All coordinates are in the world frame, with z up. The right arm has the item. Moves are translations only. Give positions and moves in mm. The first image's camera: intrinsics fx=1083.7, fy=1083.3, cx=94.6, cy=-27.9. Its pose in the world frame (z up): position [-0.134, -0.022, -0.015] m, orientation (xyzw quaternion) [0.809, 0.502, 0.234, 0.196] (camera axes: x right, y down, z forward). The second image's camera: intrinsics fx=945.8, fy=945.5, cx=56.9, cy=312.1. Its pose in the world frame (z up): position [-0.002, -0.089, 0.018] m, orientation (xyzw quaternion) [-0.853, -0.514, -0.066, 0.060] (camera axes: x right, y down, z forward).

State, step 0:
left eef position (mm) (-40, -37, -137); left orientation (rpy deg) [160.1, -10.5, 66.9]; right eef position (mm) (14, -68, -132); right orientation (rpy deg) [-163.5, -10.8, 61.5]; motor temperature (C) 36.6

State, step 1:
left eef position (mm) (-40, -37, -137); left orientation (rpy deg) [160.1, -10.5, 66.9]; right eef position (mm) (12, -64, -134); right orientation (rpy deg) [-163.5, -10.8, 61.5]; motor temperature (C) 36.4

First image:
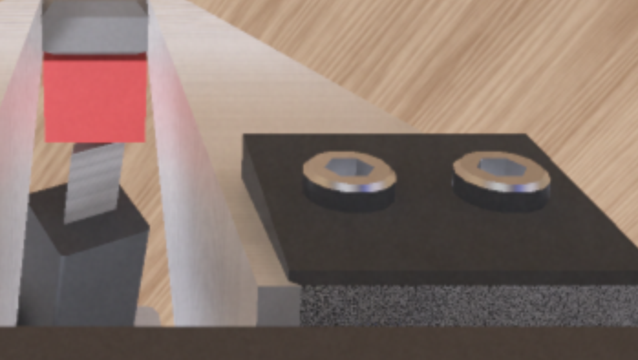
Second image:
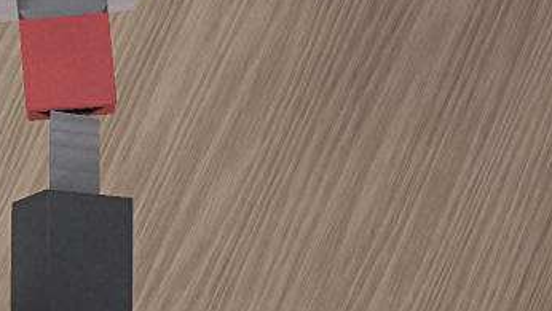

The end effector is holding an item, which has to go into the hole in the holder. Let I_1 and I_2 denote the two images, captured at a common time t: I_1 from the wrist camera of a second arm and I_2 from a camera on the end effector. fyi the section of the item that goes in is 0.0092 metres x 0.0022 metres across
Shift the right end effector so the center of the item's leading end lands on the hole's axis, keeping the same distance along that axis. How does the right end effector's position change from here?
(0, 0, -2)
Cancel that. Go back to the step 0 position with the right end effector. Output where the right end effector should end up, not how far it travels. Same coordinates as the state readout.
(14, -68, -132)
